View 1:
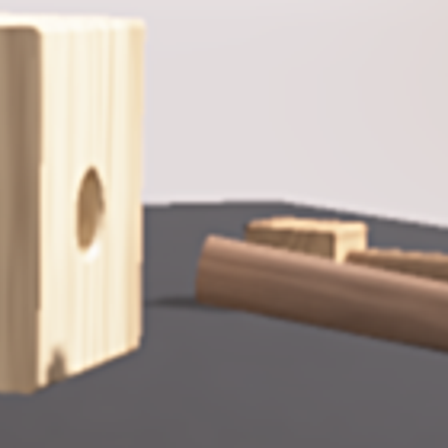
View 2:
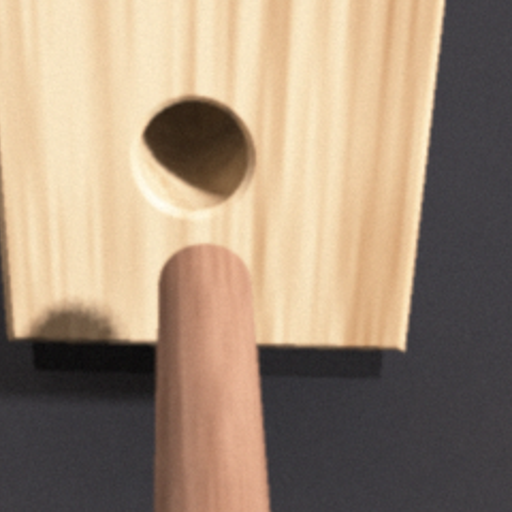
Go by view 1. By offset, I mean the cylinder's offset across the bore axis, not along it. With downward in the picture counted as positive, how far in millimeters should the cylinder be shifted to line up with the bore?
-7 mm
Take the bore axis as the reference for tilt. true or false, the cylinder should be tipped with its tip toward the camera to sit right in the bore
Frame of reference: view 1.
false
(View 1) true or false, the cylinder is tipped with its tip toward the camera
true
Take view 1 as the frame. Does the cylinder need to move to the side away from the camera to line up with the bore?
No
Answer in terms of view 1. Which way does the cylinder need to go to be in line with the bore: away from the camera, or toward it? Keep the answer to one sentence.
It needs to go toward the camera.
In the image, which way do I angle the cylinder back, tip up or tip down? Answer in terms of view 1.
Tip down
